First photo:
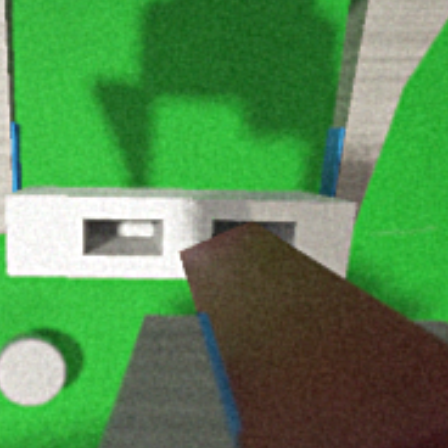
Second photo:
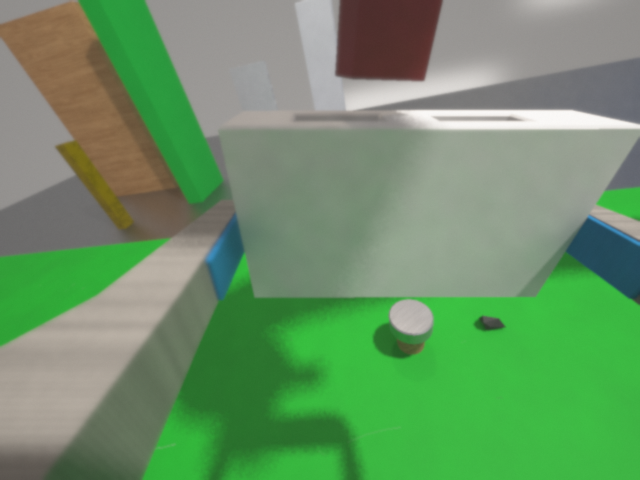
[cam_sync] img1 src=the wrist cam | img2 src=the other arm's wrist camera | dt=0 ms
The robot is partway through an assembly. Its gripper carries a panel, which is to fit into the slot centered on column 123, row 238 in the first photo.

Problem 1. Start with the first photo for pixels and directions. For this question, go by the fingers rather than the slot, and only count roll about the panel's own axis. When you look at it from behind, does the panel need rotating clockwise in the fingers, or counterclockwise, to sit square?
clockwise
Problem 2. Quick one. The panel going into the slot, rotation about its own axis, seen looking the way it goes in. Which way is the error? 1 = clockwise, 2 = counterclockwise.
2
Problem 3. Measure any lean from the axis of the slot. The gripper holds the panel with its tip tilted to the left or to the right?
The tip is tilted to the right.
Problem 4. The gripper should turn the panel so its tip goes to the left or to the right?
So the tip goes to the left.
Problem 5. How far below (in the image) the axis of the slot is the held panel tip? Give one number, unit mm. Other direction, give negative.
1.7
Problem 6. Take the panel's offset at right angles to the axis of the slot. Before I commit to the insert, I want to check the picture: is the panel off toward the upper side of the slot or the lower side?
It's off toward the lower side in the picture.
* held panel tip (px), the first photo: (219, 251)
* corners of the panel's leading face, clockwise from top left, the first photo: (177, 251), (252, 220), (262, 250), (188, 280)
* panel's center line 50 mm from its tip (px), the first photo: (262, 307)
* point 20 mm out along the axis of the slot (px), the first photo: (125, 251)
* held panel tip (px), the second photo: (380, 79)
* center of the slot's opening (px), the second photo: (477, 117)
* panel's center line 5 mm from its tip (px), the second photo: (385, 44)
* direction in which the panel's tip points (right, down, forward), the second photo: [-0.05, 0.83, 0.56]
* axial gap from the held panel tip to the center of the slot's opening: 6.1 mm
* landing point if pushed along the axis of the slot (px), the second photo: (376, 115)
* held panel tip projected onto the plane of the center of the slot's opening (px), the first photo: (215, 247)
